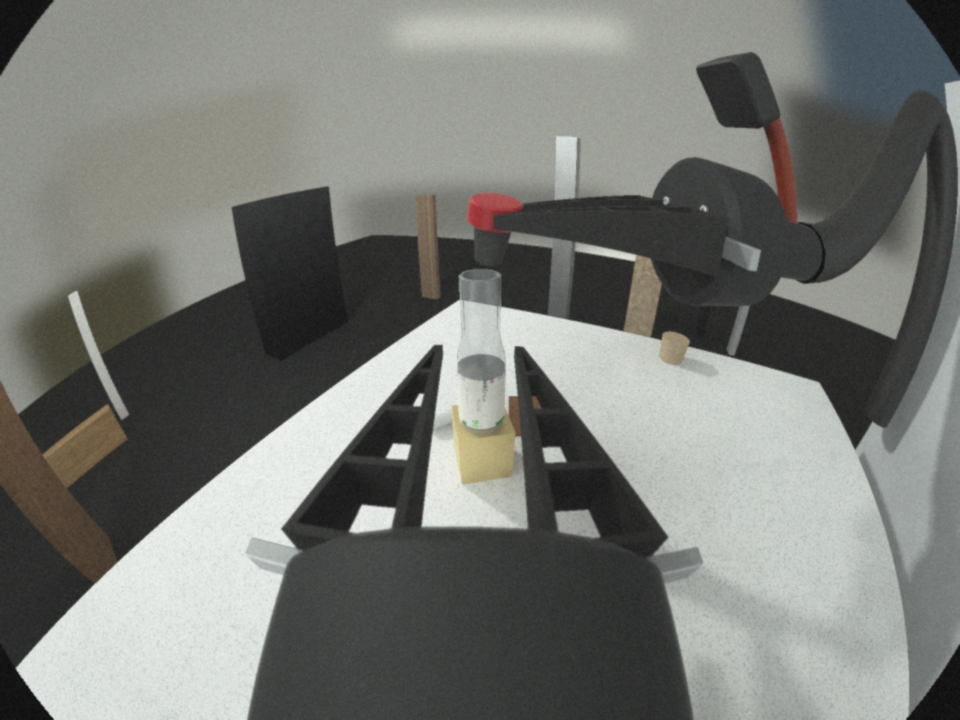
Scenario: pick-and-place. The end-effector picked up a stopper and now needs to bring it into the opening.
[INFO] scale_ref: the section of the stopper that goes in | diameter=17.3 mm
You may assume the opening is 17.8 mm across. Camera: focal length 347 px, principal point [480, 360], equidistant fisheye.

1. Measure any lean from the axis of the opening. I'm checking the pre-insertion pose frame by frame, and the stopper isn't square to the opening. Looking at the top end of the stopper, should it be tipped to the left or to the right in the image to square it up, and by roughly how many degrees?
To the left, about 7°
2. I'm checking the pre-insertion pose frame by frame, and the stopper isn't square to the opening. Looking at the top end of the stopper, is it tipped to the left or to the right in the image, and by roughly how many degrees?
To the right, about 7°
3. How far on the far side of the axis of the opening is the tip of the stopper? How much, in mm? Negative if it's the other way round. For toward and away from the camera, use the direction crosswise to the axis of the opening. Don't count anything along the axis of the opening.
0.1
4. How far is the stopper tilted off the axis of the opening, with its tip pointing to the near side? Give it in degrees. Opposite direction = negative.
-13
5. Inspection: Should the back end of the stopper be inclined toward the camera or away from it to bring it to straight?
The back end should be inclined 13° away from the camera.
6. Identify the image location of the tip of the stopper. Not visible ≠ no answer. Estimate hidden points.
[488, 259]
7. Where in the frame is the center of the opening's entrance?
[480, 274]
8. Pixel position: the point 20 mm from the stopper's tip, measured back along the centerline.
[493, 221]
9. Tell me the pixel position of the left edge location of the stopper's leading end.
[474, 257]
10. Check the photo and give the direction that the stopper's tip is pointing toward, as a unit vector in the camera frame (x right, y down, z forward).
[-0.11, 0.72, 0.69]
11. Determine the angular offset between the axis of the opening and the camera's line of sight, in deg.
73°
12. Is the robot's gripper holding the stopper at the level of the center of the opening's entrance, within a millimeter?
No
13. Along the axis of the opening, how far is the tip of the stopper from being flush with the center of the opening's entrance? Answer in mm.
7.9 mm
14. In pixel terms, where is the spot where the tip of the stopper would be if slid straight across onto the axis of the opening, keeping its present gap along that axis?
[480, 259]
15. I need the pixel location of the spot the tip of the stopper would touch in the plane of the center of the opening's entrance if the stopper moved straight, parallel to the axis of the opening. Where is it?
[488, 274]
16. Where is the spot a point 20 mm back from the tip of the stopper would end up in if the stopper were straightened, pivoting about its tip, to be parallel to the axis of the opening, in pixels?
[488, 218]
